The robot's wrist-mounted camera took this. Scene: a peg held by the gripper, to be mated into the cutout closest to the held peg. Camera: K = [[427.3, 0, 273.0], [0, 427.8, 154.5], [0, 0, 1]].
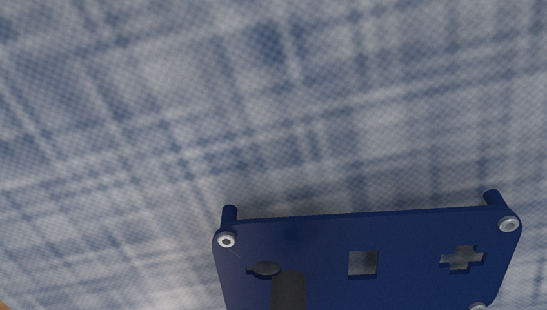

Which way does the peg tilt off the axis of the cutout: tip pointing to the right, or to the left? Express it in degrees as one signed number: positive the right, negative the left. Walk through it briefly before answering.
Tip at (291, 279)
10 mm back along its center line: (290, 308)
If it were straight, that would be at (292, 308)
The difference has a component of 1.6 px to the left
At about 3.49 px/mm, that's 1.6 / 3.49 = 0.5 mm
Its back end leans asin(0.5 / 10) = 3° that way, so its tip points to the right
So: 3
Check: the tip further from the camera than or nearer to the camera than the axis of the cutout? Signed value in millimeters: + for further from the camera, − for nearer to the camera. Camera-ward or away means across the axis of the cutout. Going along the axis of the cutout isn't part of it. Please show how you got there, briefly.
Tip at (291, 279), cutout at (266, 270)
Gap along the axis ≈ 7.3 mm
Pushed straight in, it lands at (290, 260)
Its miss has a component of 10.0 px nearer to the camera
Scale that way ≈ 1.99 px/mm
Offset = 10.0 / 1.99 = 5.0 mm
So: -5.0
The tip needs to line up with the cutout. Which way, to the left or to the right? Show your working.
Tip at (291, 279), cutout at (266, 270)
Gap along the axis ≈ 7.3 mm
Pushed straight in, it lands at (290, 260)
Its miss has a component of 24.3 px to the right
Scale that way ≈ 3.1 px/mm
Offset = 24.3 / 3.1 = 7.8 mm
So: left
